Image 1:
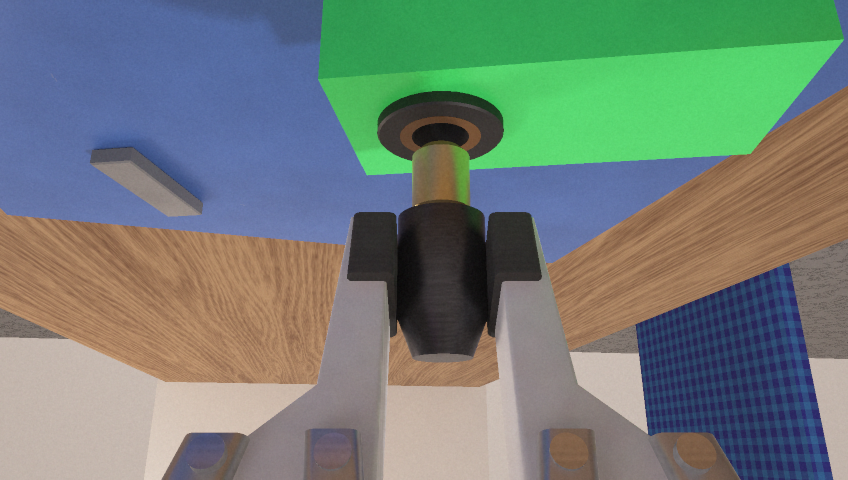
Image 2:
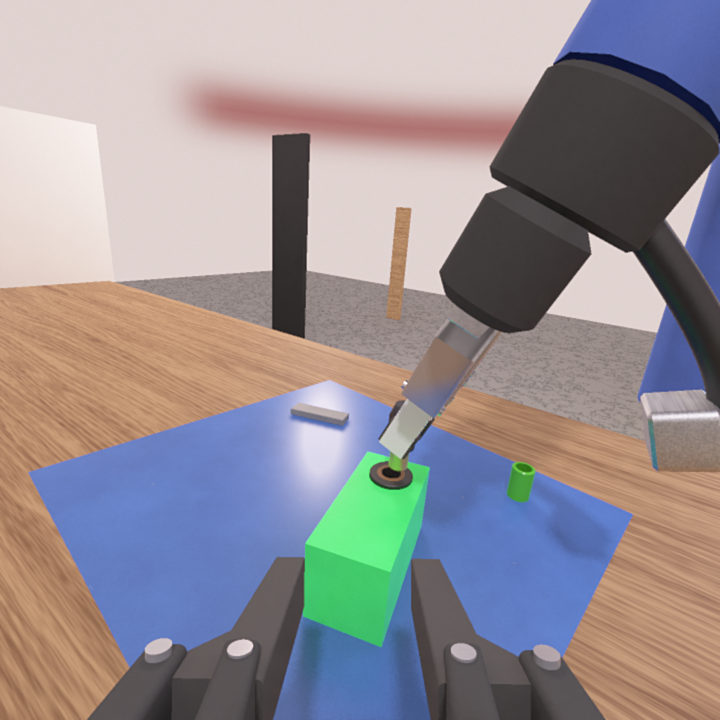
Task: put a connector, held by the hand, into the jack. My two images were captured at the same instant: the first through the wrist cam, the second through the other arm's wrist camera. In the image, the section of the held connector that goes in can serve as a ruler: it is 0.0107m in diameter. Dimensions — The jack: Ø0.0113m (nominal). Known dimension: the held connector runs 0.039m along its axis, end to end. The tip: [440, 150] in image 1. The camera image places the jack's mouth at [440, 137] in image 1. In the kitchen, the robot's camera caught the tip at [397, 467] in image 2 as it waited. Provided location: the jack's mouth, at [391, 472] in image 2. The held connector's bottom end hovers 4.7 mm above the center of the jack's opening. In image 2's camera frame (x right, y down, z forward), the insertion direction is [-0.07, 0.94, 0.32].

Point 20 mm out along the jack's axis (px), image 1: [441, 232]
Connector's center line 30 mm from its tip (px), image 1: [442, 305]
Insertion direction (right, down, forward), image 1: [0.00, -0.94, 0.33]
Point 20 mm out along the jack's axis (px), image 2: [394, 441]
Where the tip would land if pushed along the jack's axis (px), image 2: [396, 474]
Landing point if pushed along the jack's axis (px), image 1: [440, 128]
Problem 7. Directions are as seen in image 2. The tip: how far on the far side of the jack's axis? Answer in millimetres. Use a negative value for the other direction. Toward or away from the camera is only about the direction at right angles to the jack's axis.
-1.1
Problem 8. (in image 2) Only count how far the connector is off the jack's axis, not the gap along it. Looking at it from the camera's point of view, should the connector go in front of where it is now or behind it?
behind
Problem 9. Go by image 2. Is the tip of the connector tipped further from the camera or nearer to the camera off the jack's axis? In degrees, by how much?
0°
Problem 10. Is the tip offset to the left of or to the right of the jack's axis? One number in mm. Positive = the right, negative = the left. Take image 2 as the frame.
3.4
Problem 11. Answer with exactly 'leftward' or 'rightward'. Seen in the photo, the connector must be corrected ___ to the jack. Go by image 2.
leftward
